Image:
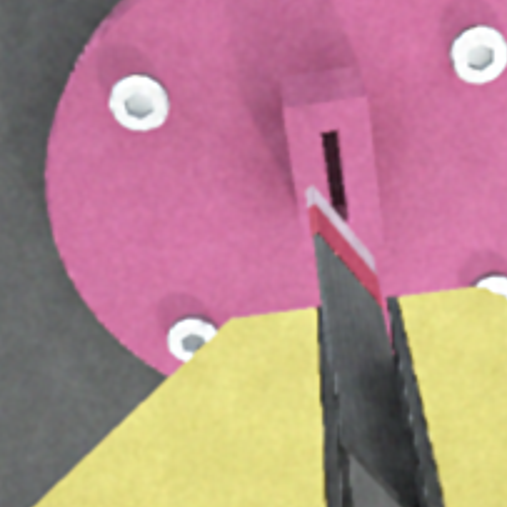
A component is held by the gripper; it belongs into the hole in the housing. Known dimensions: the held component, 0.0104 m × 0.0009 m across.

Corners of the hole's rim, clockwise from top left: (320, 134), (336, 131), (349, 222), (333, 224)
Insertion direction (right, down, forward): [-0.05, -0.44, 0.90]
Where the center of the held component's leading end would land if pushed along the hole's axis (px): (335, 193)
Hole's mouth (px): (335, 179)
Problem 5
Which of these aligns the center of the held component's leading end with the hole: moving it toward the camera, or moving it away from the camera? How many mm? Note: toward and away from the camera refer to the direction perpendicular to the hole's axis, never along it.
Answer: Toward, 2 mm
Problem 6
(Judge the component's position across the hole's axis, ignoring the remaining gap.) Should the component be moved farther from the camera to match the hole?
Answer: No
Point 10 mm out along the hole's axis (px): (342, 228)
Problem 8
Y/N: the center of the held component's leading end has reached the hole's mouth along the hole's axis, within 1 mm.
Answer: No
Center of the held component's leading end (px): (339, 223)
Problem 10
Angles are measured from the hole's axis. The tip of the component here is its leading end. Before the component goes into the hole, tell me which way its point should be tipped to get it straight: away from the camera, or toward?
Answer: Toward
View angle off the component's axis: 28°
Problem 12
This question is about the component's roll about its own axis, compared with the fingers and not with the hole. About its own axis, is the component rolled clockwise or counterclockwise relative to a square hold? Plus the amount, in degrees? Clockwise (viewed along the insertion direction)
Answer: Counterclockwise, 29°
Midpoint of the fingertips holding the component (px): (365, 363)
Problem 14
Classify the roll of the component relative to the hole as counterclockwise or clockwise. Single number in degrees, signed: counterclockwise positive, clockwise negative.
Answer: 29
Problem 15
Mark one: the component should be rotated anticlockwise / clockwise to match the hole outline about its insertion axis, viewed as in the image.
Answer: clockwise
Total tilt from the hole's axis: 4°
